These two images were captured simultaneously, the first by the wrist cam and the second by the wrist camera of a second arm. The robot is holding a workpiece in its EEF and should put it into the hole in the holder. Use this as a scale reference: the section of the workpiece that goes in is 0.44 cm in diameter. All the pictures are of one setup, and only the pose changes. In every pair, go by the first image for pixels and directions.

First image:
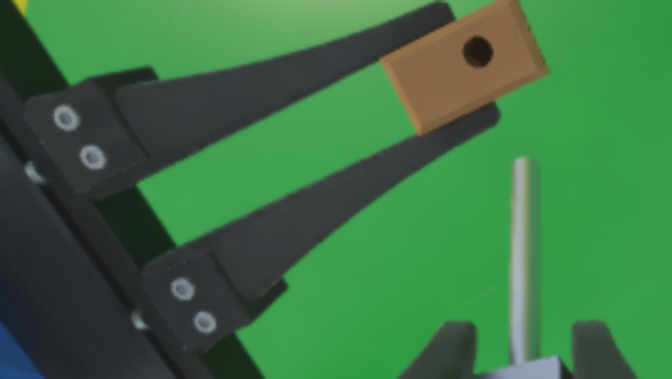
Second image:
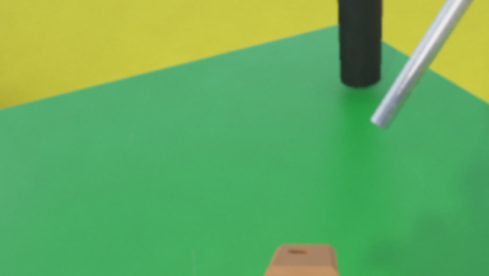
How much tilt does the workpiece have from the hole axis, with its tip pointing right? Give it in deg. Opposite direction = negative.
0
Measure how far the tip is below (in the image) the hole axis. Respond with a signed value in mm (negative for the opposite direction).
16
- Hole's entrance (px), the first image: (477, 52)
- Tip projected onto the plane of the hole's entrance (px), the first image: (530, 141)

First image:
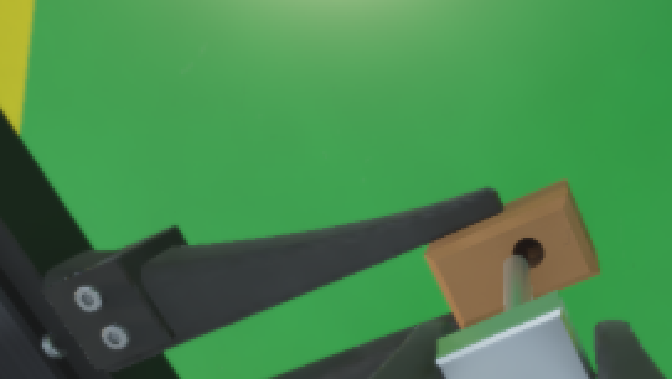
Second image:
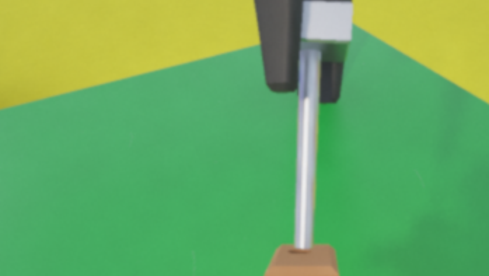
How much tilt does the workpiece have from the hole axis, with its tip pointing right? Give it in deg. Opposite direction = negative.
-4
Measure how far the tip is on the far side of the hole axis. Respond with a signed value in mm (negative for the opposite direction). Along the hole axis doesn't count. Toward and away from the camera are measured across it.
2
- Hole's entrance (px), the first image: (528, 253)
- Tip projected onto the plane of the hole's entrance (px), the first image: (516, 265)

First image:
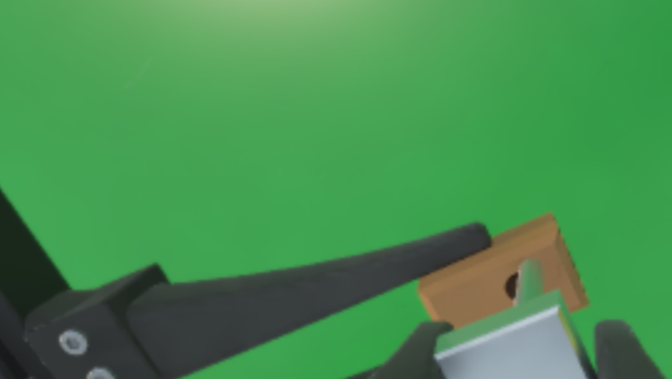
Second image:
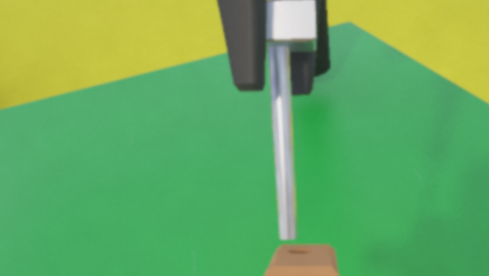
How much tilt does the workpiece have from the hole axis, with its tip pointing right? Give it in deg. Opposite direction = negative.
4
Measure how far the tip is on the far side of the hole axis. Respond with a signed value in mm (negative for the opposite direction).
-4
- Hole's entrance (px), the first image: (520, 287)
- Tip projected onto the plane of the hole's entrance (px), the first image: (530, 266)
